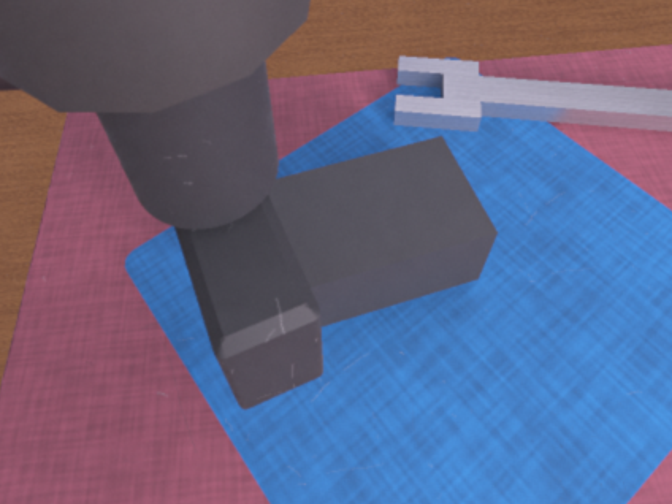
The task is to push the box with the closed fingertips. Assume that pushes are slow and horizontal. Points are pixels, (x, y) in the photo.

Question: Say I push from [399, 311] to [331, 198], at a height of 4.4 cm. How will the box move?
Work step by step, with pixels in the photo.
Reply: In the photo, it goes mostly up.
The center of mass is at [369, 233]. Projected to the push's height, it's at [371, 214].
The push's line passes left of the center of mass.
Pushing up, left of the center of mass, turns it clockwise.
Answer: It slides, and turns clockwise by about 30° (seen from above).
